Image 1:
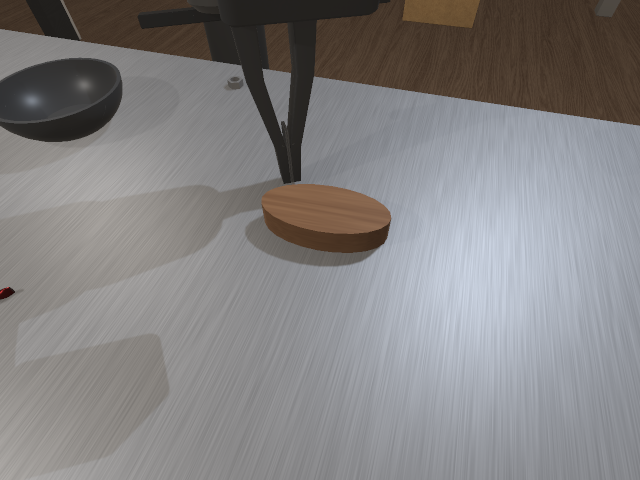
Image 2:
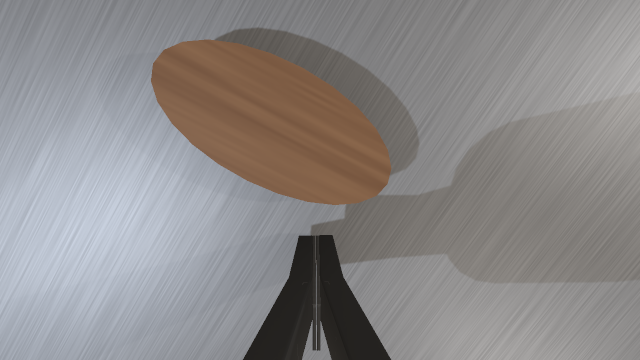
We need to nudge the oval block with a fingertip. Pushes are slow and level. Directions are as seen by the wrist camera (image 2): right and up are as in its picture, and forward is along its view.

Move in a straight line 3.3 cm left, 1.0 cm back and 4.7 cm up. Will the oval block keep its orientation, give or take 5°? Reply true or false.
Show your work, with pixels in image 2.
The push goes from (315, 254) to (222, 126).
In image 2, it goes mostly up.
The center of mass is at (277, 124).
The push's line passes left of the center of mass.
Pushing up, left of the center of mass, turns it clockwise.
Answer: false
